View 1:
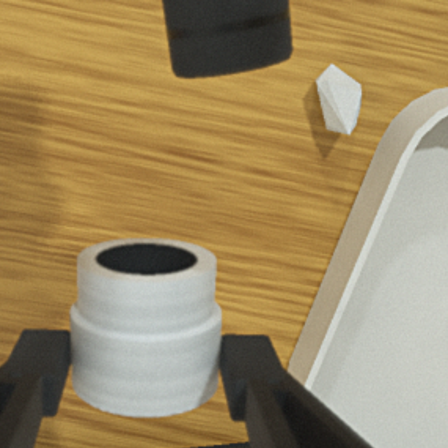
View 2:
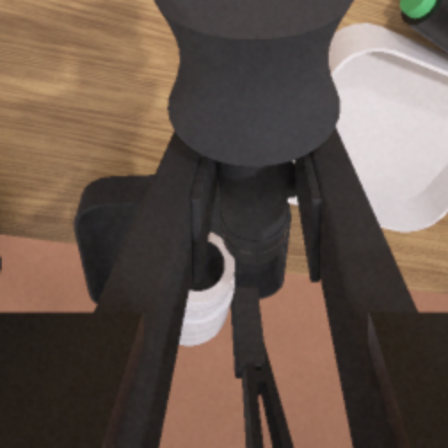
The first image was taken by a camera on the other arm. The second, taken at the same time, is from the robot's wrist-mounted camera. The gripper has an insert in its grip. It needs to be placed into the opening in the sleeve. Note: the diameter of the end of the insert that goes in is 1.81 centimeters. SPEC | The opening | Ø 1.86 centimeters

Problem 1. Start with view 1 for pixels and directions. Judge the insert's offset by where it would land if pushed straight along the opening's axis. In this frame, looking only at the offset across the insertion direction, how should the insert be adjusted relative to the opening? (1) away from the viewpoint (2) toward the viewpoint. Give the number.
1

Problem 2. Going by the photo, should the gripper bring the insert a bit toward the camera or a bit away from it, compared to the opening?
A bit away from the camera, 11.5 mm.

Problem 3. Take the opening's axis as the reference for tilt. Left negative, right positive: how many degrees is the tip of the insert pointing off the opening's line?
10°

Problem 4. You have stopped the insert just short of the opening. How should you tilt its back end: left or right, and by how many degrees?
Right, 10°
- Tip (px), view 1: (232, 66)
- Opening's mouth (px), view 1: (146, 258)
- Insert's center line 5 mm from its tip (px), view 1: (228, 30)
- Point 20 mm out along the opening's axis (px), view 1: (148, 145)
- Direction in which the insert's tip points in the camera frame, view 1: [0.17, 0.88, 0.44]
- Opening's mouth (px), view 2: (197, 263)
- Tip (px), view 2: (254, 235)
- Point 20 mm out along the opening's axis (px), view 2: (204, 227)
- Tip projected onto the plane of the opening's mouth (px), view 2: (236, 300)
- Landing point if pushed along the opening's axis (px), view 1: (220, 282)

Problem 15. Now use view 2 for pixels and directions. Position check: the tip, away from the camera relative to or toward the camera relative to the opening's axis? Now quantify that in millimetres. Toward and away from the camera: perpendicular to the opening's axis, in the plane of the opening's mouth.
Toward, 8.6 mm

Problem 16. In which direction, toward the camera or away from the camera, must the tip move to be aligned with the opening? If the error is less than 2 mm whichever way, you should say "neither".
Away
